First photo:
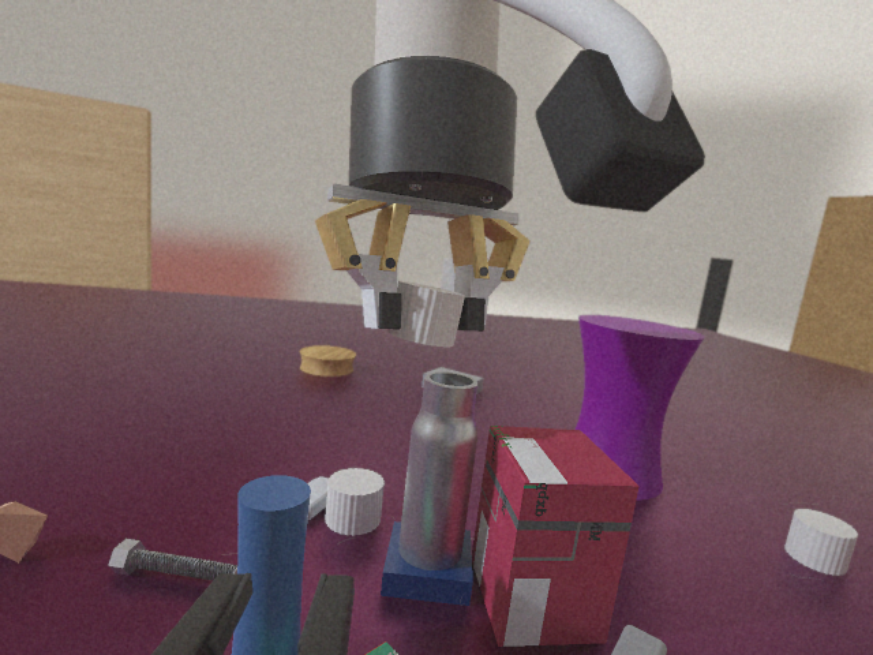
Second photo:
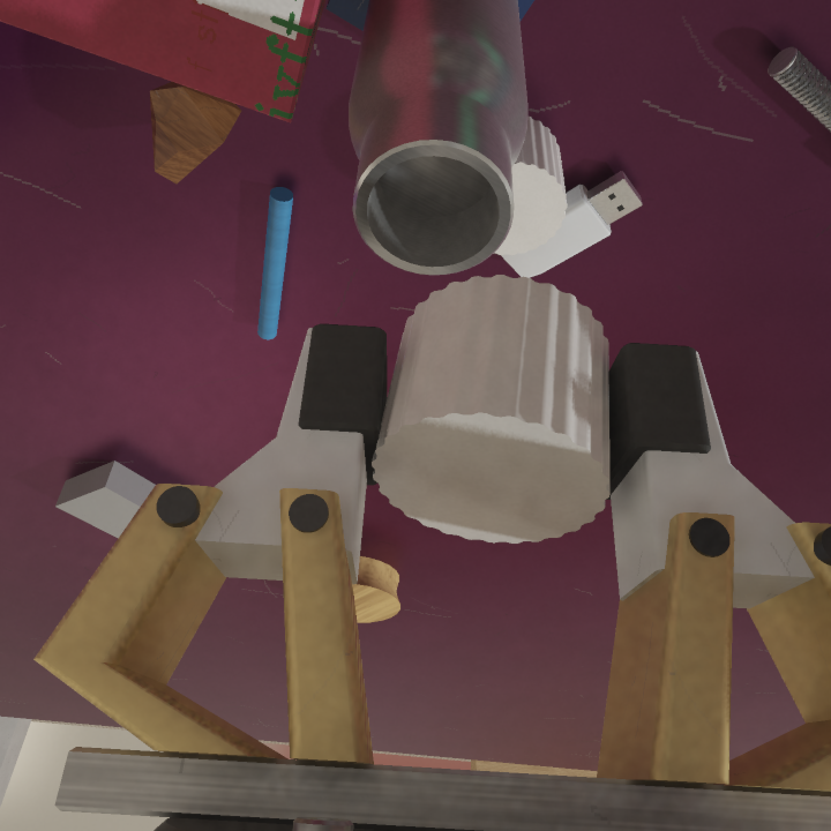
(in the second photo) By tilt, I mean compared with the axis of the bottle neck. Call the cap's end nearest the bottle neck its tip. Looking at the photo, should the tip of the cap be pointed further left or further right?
It should be pointed further left.
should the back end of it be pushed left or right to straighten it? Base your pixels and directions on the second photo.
right
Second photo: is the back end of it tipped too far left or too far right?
left
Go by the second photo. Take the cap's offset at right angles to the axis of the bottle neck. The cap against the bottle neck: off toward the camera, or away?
away
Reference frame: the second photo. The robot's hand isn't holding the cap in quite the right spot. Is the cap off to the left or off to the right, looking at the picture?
It's off to the right.
